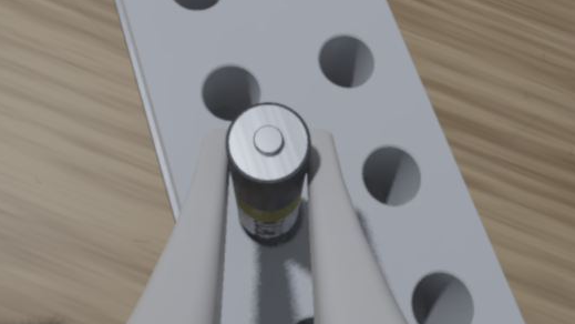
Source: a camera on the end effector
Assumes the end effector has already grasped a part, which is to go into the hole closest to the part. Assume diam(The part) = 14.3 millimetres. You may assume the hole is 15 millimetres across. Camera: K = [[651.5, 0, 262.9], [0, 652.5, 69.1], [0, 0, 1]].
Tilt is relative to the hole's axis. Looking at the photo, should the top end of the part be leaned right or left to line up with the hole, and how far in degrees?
Right, 6°
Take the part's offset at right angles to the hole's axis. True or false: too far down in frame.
False
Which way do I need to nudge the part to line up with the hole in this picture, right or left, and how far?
Right, 1.1 mm
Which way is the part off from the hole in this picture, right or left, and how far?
Left, 1.1 mm
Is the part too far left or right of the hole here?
left
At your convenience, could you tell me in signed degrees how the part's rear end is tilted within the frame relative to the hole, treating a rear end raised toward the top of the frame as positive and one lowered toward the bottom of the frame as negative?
+3°
